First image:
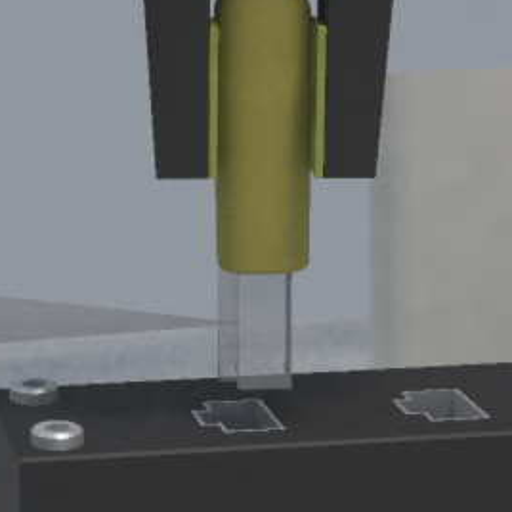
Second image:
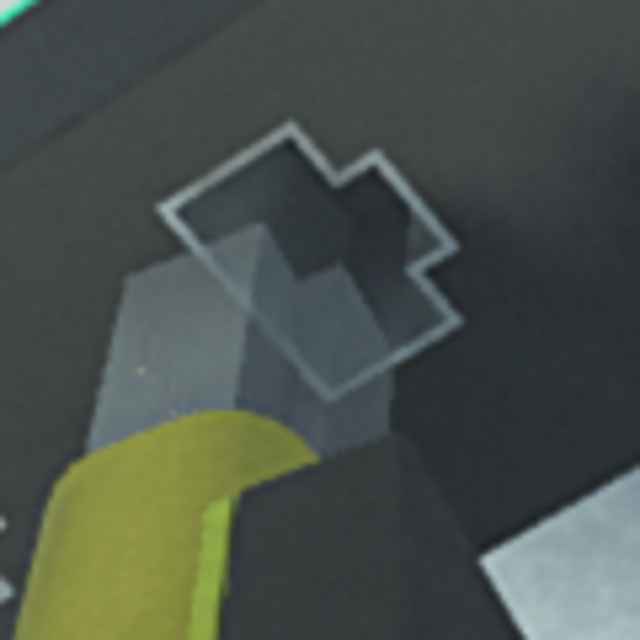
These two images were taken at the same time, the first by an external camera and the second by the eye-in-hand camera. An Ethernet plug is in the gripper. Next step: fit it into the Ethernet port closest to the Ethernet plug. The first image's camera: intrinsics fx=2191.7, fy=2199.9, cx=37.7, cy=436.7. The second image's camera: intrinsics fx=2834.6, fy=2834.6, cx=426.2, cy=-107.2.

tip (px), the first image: (262, 376)
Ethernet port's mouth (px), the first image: (242, 415)
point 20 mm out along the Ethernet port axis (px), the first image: (246, 262)
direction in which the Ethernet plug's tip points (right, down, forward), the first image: [0.03, 0.95, 0.31]
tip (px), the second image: (256, 351)
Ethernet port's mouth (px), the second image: (310, 265)
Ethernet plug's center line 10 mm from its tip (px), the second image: (236, 485)
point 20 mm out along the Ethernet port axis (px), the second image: (267, 537)
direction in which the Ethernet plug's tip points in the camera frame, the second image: [0.03, -0.40, 0.92]
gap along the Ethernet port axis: 5 mm
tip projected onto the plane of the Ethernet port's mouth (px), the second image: (267, 288)
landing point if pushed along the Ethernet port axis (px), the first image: (261, 415)
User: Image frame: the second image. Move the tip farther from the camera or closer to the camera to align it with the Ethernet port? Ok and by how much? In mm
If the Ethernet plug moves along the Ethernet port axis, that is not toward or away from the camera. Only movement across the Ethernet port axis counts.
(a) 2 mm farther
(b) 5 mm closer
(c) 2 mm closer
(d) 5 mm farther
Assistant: c
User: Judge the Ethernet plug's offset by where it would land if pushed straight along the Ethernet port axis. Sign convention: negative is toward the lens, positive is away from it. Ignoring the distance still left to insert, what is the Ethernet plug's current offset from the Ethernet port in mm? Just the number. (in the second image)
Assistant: 2
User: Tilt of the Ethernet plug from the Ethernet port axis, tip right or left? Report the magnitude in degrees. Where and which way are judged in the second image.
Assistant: left, 1°
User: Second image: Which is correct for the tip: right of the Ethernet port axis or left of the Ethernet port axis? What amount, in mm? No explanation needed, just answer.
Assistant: left, 2 mm
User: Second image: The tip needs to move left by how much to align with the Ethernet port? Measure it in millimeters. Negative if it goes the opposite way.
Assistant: -2
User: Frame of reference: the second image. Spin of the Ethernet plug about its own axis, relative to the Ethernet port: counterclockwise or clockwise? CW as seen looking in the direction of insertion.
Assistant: clockwise
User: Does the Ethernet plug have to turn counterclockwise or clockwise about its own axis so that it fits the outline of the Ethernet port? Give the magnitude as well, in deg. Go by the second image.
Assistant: counterclockwise, 11°
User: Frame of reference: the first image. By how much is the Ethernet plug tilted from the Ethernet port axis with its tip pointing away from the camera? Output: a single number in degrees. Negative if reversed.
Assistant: 0
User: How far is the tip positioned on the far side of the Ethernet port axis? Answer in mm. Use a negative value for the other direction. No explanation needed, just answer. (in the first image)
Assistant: 0
